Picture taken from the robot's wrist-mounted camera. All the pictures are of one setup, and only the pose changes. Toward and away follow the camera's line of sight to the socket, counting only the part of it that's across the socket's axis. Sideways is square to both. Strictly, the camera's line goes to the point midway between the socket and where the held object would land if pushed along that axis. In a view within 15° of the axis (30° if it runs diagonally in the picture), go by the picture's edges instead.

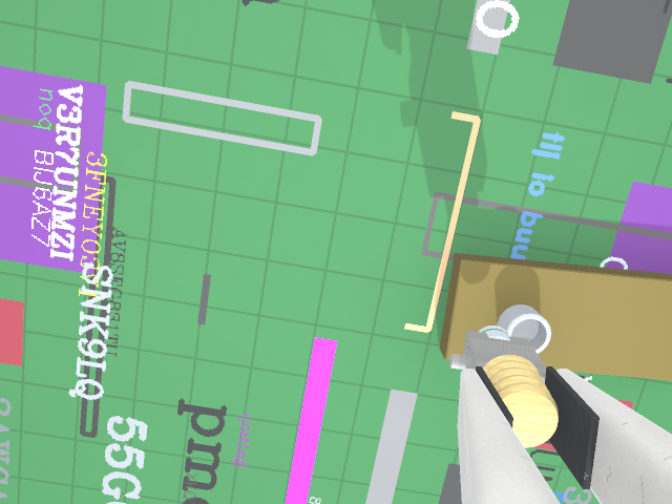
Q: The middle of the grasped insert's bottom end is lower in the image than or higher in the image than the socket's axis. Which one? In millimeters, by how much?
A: Lower, 0.1 mm

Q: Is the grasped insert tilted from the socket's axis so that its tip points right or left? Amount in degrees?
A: Right, 8°

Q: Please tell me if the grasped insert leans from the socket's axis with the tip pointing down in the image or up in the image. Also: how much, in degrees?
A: 0°
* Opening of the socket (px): [529, 335]

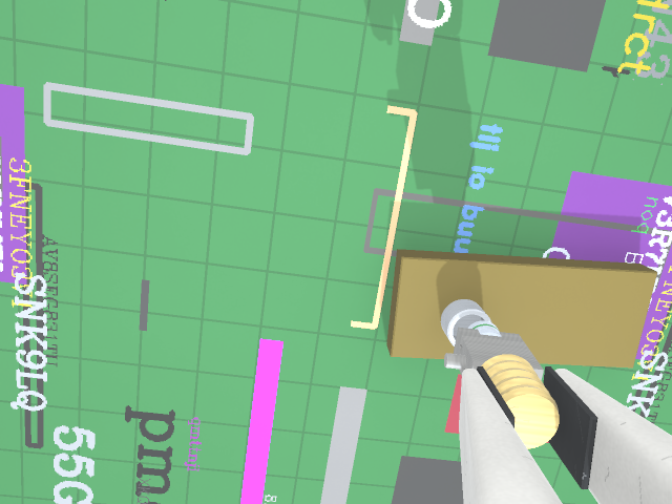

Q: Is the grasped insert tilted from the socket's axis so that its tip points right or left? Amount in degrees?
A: Right, 4°
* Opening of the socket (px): [470, 330]

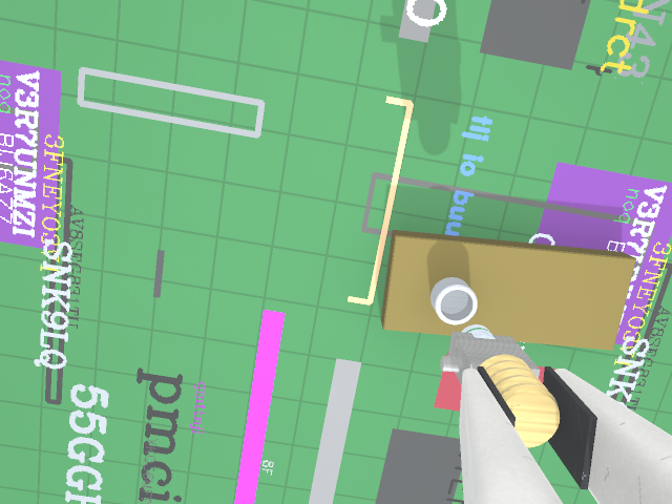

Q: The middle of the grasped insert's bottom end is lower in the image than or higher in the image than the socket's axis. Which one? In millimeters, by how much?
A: Lower, 4.5 mm

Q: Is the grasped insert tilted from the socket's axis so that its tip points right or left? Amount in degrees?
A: 0°

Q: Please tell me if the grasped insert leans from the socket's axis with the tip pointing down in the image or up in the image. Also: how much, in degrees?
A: Down, 1°
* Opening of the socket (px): [456, 305]

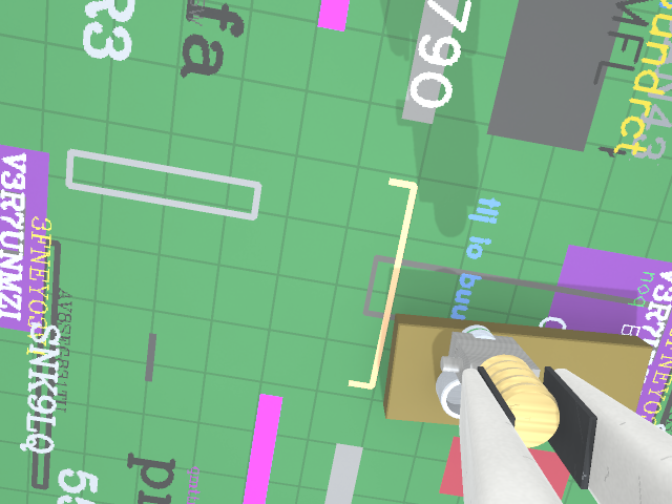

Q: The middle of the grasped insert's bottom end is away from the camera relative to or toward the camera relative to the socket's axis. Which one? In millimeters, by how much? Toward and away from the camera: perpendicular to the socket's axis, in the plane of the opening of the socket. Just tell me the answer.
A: Toward, 15.4 mm

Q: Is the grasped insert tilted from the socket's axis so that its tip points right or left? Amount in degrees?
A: 0°

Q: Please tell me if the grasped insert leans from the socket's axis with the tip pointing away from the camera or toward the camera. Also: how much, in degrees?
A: 0°
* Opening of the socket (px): [463, 399]

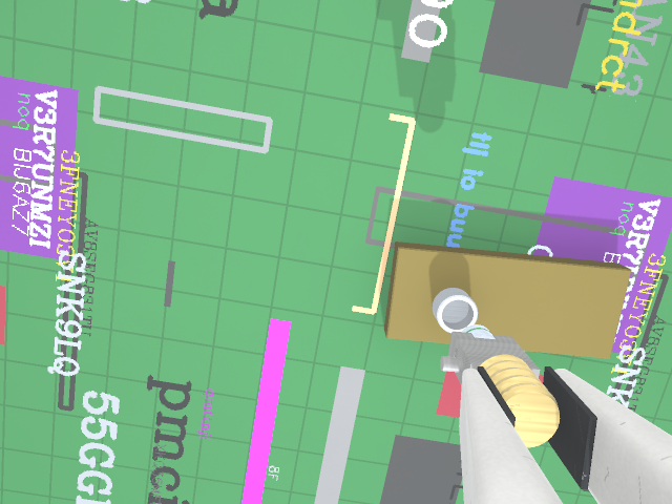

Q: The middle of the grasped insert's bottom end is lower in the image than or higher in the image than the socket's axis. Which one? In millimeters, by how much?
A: 0.0 mm

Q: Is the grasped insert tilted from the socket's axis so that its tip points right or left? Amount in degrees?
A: 0°

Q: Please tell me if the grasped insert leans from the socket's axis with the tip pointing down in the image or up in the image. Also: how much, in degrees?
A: 0°
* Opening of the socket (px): [457, 314]
